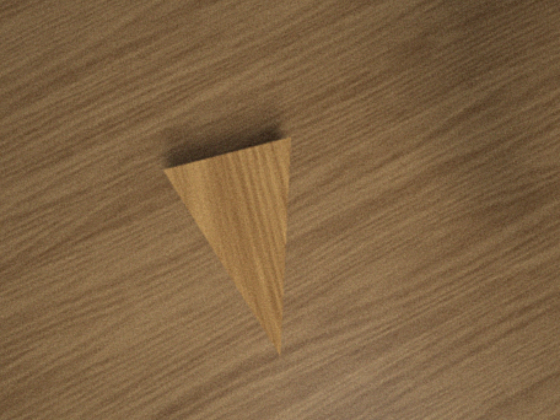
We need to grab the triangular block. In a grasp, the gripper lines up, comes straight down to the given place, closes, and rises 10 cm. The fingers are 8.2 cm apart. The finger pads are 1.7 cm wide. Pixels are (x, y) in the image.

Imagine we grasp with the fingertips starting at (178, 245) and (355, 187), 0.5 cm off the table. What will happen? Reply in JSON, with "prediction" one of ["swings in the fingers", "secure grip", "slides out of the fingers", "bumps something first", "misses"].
{"prediction": "secure grip"}
